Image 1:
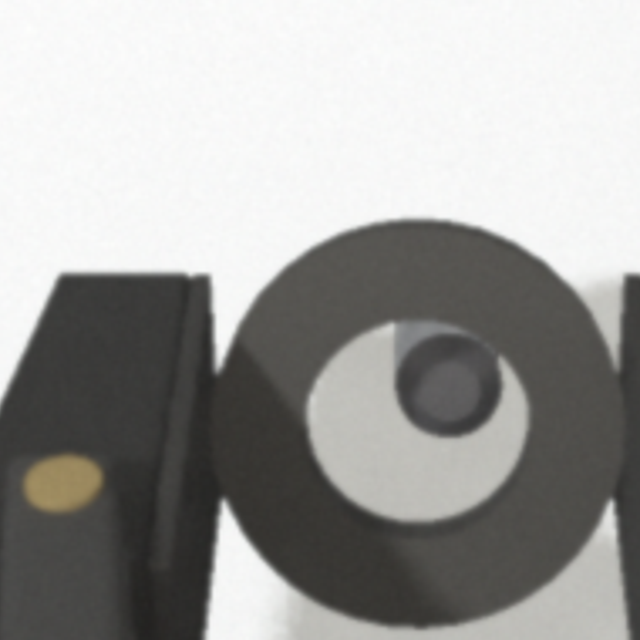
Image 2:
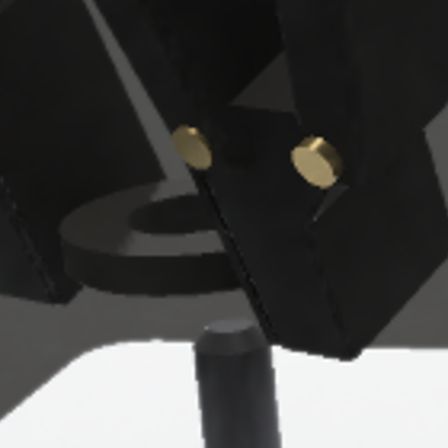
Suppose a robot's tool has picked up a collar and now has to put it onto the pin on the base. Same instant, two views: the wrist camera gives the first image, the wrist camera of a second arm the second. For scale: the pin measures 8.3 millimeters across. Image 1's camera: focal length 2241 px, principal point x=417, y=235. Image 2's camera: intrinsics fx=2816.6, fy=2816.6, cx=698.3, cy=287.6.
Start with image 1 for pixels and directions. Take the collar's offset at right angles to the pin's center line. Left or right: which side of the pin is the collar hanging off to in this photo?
left
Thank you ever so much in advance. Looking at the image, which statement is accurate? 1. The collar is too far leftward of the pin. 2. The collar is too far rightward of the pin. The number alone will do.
1
